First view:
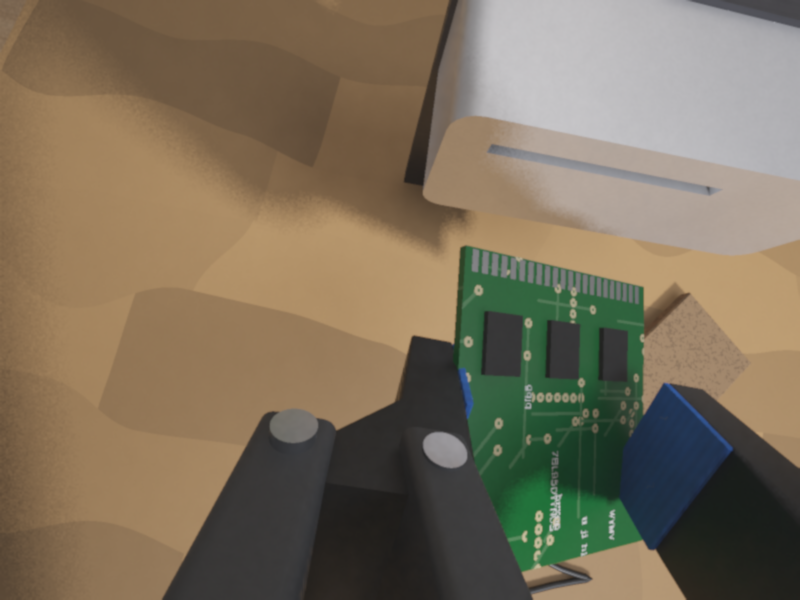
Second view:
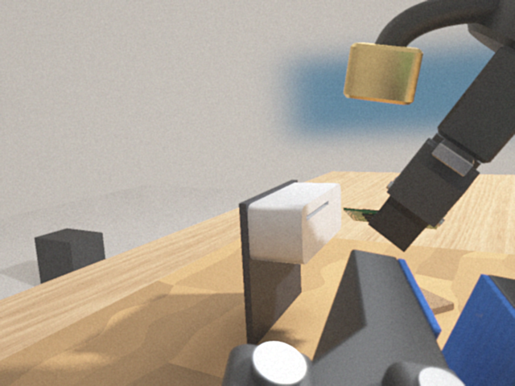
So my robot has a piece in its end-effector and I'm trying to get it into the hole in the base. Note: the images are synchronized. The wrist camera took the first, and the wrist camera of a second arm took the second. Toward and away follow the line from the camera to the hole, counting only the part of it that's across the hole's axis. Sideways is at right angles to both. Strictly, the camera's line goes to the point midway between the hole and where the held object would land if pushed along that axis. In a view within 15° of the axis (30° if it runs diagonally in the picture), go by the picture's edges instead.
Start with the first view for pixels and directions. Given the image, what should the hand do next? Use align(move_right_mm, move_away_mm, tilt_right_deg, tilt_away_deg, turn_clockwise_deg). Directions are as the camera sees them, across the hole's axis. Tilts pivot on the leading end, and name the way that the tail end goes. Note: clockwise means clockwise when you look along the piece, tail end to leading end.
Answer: align(6.5, 3.4, -1, -5, -21)
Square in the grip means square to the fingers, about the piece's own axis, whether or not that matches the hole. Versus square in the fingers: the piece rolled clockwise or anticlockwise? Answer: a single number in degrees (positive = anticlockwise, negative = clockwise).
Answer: -22
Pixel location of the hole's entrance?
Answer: (606, 171)
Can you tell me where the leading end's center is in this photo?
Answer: (564, 269)
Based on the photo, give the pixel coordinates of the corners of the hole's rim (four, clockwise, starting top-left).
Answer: (491, 143), (723, 189), (709, 195), (486, 152)
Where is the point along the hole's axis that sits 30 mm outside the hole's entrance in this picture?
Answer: (601, 320)
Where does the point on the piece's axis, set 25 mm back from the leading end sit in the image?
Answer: (560, 406)
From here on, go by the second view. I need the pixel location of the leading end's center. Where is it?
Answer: (348, 214)
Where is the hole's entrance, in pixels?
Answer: (318, 209)
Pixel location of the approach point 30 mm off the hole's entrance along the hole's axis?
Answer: (365, 211)
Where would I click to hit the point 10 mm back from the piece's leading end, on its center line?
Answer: (365, 216)
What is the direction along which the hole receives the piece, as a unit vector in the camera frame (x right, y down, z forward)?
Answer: [-0.91, -0.03, 0.41]
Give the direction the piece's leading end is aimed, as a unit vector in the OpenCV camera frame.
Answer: [-0.93, -0.09, 0.34]
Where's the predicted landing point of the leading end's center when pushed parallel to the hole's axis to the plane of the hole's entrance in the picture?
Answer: (315, 213)
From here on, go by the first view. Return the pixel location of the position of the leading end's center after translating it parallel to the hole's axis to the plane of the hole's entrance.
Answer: (569, 165)
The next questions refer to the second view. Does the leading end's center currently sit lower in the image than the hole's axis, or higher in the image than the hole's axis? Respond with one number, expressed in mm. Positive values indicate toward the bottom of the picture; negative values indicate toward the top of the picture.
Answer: 2
